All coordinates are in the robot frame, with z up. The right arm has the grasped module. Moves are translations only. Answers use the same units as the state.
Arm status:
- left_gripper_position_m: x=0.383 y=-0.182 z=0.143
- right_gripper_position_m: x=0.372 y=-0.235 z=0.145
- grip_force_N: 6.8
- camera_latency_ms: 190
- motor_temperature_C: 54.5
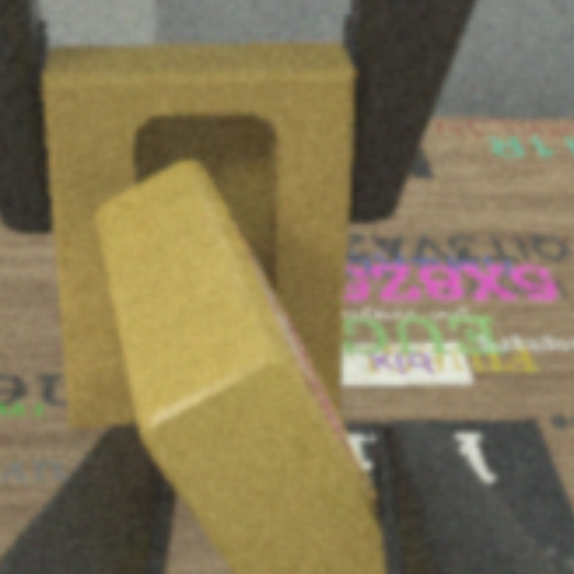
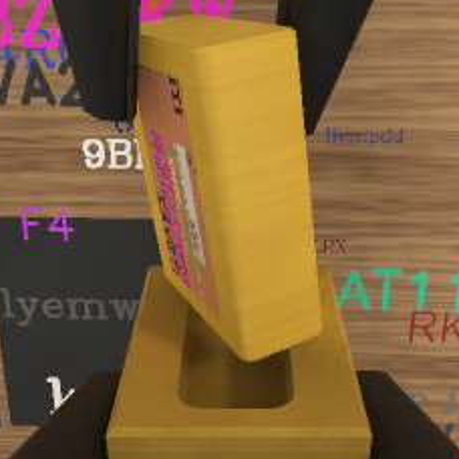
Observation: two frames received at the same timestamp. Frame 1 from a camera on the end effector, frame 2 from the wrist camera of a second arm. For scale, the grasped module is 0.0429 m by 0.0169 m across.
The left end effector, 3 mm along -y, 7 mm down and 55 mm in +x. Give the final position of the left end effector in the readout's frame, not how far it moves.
x=0.438 y=-0.185 z=0.136
